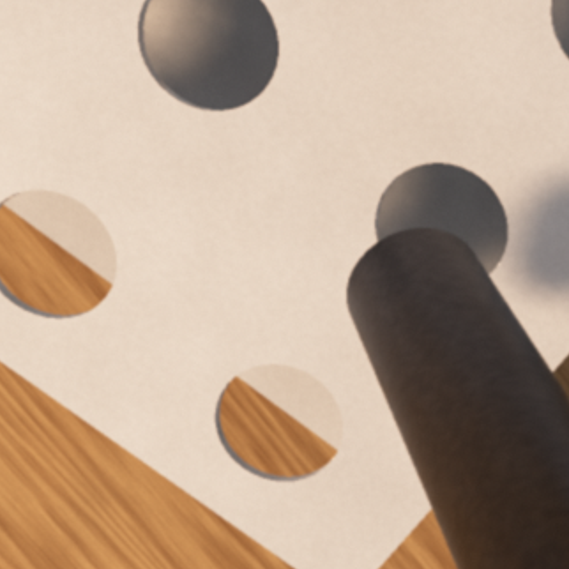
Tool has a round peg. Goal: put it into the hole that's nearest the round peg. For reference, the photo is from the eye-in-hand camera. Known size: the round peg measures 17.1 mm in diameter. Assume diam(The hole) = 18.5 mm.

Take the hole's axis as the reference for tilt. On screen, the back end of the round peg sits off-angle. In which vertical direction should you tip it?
Up
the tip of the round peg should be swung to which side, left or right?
right
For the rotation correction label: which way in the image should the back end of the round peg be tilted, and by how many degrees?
Left, 26°
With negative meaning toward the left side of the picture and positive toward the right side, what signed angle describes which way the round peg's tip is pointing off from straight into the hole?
-26°
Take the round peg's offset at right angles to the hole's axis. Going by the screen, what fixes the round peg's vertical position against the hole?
Bring it higher
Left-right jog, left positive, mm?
-0.9 mm
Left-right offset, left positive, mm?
0.9 mm
